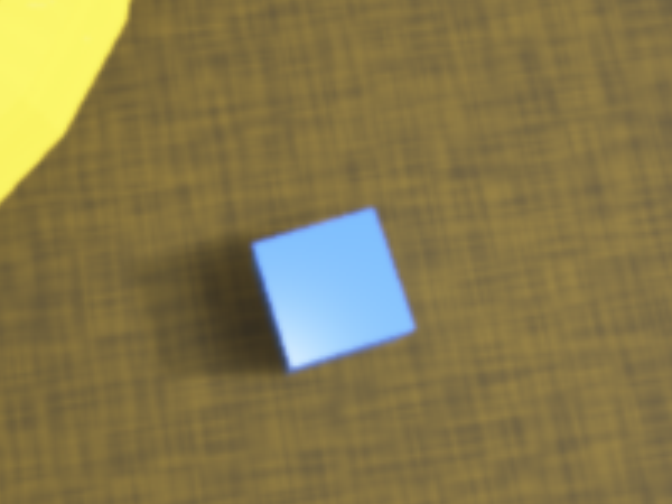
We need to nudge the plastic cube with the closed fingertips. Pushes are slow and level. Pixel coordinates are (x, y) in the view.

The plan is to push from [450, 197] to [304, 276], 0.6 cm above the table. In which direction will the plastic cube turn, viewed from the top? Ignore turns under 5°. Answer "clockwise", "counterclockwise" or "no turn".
counterclockwise
